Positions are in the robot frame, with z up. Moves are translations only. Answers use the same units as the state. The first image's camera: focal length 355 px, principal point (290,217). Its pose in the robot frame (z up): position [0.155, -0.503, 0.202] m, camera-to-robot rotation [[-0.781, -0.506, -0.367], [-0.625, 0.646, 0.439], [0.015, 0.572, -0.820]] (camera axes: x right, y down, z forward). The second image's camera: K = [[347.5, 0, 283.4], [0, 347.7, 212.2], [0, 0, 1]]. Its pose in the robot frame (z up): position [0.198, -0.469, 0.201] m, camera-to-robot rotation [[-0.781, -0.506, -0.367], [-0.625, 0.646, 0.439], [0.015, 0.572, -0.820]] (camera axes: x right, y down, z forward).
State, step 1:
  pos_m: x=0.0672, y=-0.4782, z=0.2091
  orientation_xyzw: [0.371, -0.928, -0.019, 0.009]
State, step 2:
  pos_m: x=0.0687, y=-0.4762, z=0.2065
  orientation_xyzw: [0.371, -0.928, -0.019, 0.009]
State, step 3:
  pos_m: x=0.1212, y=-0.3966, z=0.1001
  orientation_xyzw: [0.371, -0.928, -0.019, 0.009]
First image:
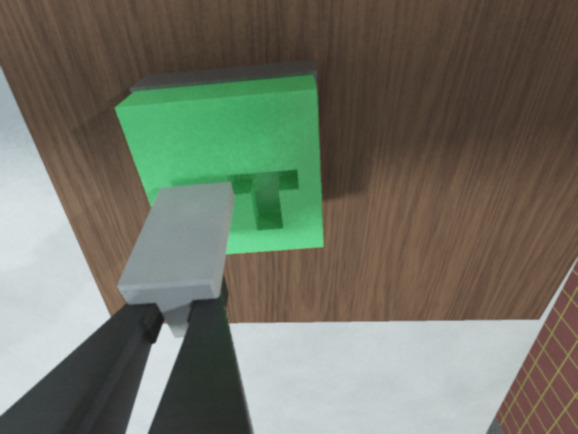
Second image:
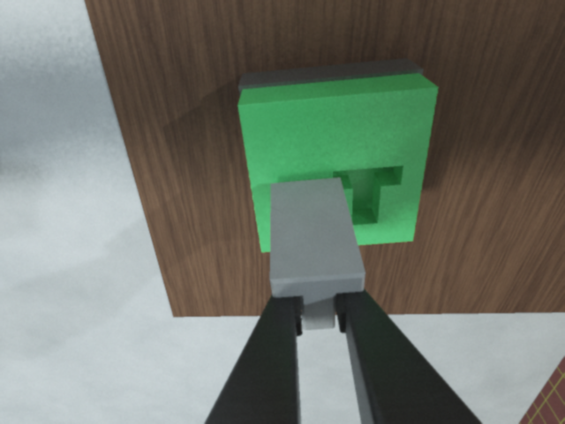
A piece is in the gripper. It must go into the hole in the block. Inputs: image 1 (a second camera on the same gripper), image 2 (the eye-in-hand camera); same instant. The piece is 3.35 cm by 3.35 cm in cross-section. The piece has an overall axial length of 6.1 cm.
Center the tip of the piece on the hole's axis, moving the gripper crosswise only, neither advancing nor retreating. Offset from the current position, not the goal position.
x=-0.0225, y=-0.0215, z=0.0000
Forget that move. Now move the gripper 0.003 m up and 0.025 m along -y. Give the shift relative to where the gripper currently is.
x=0.0000, y=-0.0250, z=0.0030
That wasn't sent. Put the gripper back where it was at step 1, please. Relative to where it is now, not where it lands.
x=-0.0540, y=-0.0816, z=0.1090
